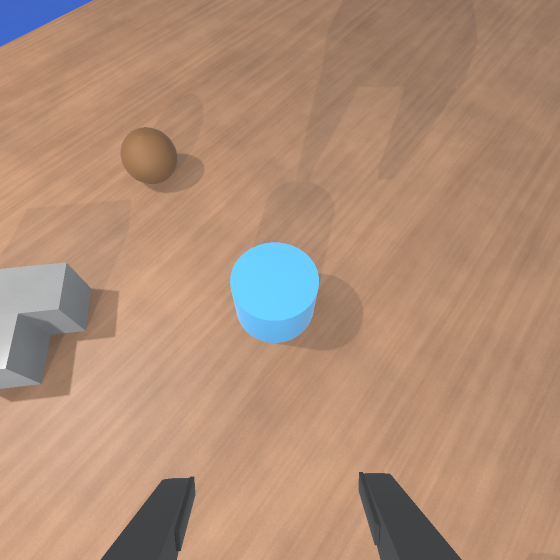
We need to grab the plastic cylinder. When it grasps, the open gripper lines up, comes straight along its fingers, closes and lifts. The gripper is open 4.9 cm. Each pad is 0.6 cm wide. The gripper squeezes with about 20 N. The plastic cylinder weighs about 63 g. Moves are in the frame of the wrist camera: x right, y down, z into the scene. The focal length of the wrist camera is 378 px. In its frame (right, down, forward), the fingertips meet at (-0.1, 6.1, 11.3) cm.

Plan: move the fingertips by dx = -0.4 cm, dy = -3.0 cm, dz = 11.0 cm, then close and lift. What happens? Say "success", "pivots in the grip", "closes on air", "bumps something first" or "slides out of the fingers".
slides out of the fingers

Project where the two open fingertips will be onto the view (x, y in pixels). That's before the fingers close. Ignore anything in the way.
(230, 332) and (313, 331)

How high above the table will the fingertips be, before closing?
1.1 cm

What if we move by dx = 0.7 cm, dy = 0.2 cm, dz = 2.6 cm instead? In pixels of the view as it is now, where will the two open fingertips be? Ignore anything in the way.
(229, 453) and (362, 449)

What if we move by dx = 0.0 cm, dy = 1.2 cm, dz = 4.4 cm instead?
(218, 455) and (336, 452)
